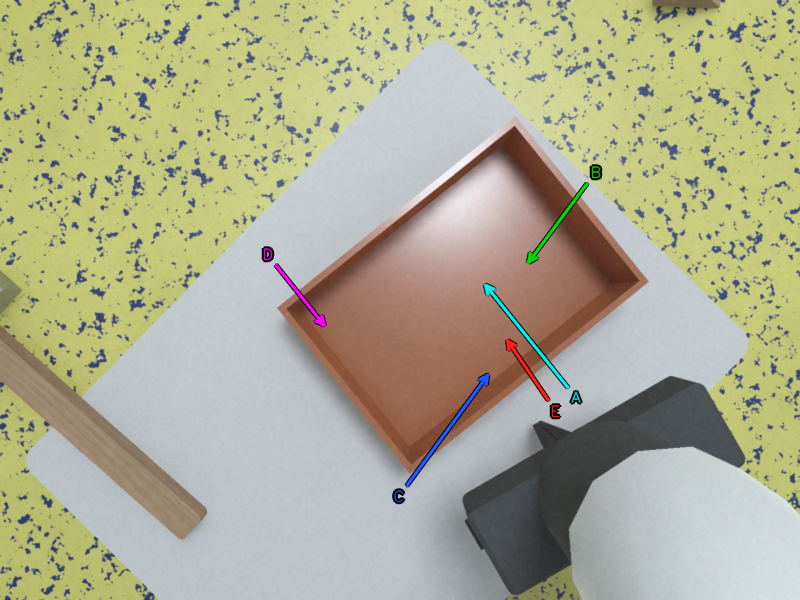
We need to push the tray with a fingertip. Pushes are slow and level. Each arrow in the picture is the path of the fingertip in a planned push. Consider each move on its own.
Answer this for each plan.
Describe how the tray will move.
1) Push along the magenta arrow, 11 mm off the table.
It slides, and turns counterclockwise by about 10° (seen from above).
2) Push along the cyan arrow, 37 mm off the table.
It slides, and turns counterclockwise by about 10° (seen from above).
